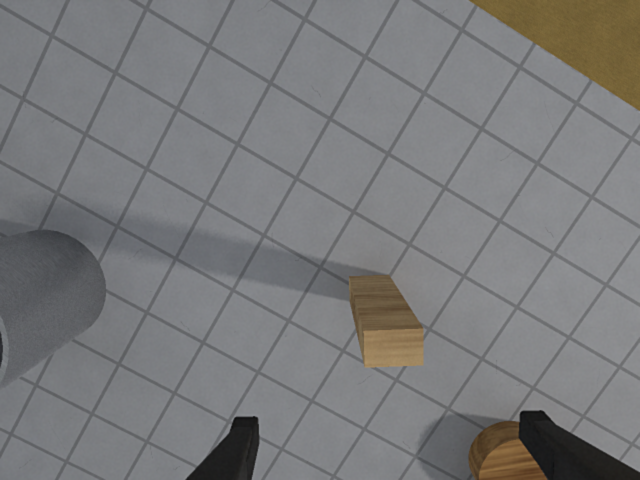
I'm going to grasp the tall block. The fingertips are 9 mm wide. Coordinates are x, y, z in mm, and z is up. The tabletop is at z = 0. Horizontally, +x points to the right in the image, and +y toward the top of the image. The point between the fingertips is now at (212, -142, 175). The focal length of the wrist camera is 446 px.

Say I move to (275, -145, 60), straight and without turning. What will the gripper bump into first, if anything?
The tall block

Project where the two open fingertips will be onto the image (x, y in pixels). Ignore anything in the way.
(383, 325) and (536, 322)

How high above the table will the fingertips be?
60 mm
